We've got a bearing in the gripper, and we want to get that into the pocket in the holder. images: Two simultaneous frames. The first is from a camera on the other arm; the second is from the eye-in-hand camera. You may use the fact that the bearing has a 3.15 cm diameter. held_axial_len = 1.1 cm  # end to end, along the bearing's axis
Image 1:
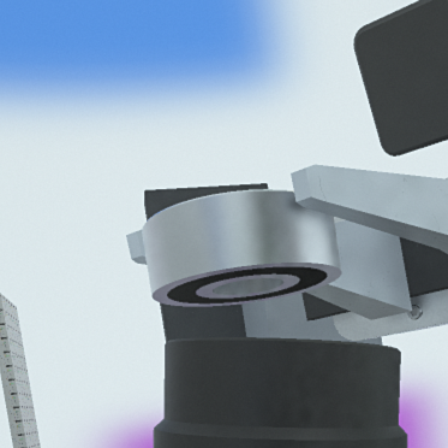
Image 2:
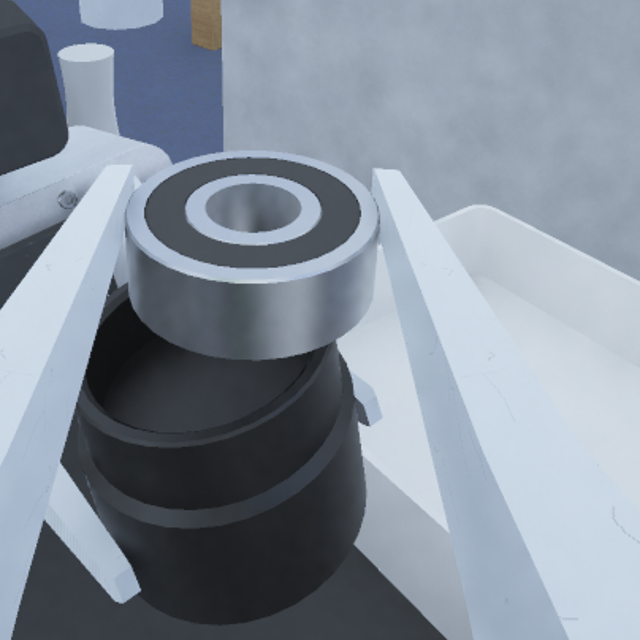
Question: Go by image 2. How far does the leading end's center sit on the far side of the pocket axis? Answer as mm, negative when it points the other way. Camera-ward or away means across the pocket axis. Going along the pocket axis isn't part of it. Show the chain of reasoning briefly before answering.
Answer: Image 2: leading end at (252,278), pocket at (199,335)
Image 1: leading end at (248,286), pocket at (284,346)
Let g be the gap along the axis, d the offset away from image 2's camera, and s the offset to the right in image 2
s ≈ 8.3 mm
In image 2 it looks 5.1 mm out along the axis: 0.75 g + 0.66 d - 0.03 s = 5.1
In image 1 it looks 9.7 mm out along the axis: 1.0 g + 0.06 d - 0.03 s = 9.7
Solving: g = 10.2 mm, d = -3.4 mm
Answer: -3.4

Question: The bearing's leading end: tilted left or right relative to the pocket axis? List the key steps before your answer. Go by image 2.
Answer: Leading end at (252,278)
10 mm back along its center line: (253,211)
If it were straight, that would be at (240,215)
The difference has a component of 13.6 px right
At about 8.08 px/mm, that's 13.6 / 8.08 = 1.7 mm
Its rear end leans asin(1.7 / 10) = 10° that way, so its leading end points left
Answer: left

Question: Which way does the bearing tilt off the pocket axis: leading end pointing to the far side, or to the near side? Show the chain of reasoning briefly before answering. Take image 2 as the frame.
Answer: If it were straight, the bearing would be seen about 52° from end-on
It's seen about 55° from end-on
Its rear end leans 55 - 52 = 3° to the far side, so its leading end points to the near side
Answer: near side

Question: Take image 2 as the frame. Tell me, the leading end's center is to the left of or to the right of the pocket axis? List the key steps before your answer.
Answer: Leading end at (252,278), pocket at (199,335)
Gap along the axis ≈ 10.1 mm
Pushed straight in, it lands at (263,336)
Its miss has a component of 62.0 px right
Scale that way ≈ 7.44 px/mm
Offset = 62.0 / 7.44 = 8.3 mm
Answer: right
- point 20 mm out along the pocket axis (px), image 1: (287,217)
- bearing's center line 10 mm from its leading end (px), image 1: (239,226)
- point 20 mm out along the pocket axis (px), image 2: (171,215)
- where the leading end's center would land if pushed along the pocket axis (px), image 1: (247,348)

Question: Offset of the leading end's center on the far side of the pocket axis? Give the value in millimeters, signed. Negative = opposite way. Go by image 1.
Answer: 6.7
